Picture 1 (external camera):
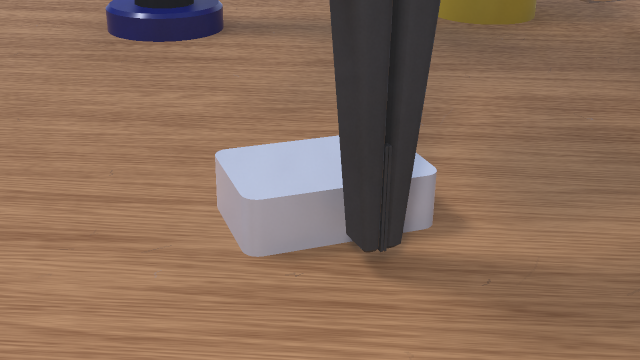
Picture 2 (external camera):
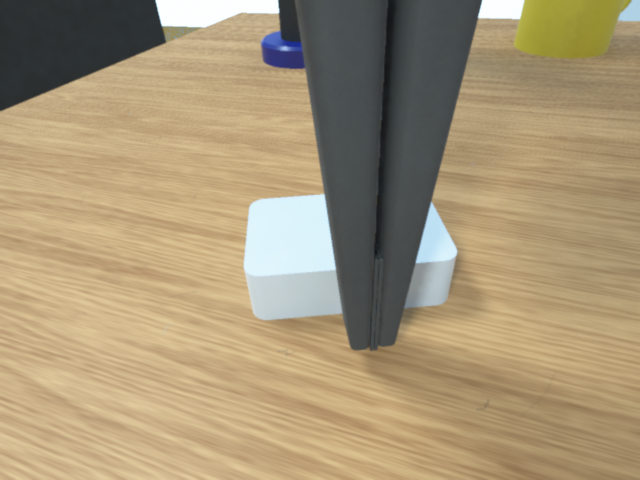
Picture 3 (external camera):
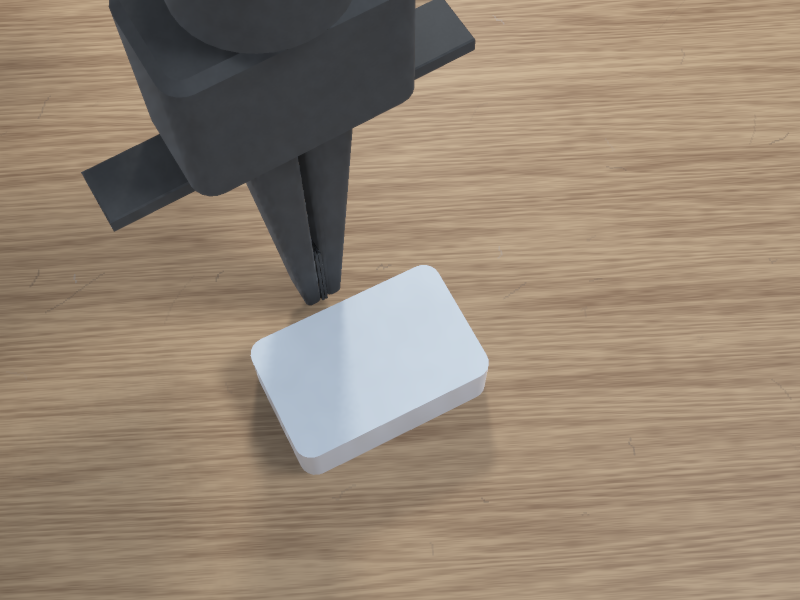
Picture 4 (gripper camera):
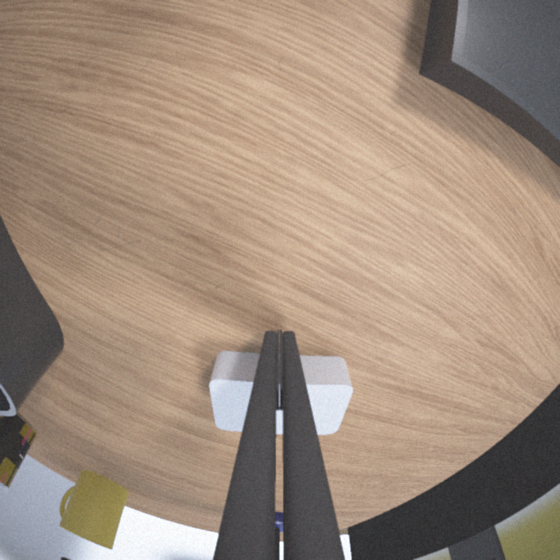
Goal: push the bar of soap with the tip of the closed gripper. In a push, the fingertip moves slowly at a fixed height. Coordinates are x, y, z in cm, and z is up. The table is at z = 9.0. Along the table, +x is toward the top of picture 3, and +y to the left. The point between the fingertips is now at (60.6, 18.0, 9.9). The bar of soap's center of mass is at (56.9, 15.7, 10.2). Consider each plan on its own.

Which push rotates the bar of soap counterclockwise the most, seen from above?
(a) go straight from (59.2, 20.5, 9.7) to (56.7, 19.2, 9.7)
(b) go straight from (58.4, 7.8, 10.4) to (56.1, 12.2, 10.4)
(a)

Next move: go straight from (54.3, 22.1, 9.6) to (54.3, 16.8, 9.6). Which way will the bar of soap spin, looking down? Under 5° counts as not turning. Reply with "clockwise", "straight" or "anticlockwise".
anticlockwise

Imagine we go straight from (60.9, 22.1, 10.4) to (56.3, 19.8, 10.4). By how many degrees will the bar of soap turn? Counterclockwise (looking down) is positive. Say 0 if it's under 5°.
18

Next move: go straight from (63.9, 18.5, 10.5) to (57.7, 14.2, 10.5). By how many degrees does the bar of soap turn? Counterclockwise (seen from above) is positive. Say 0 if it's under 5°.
-29

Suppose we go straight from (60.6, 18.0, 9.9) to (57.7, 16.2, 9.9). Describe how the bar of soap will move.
It slides along with almost no turn.

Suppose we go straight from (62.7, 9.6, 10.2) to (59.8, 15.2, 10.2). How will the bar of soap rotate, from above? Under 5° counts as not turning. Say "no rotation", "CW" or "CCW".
CCW

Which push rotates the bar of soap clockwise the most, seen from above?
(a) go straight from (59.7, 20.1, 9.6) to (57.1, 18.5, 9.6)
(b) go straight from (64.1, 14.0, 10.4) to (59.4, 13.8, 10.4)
(b)

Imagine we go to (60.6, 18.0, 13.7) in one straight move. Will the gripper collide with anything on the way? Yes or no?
No
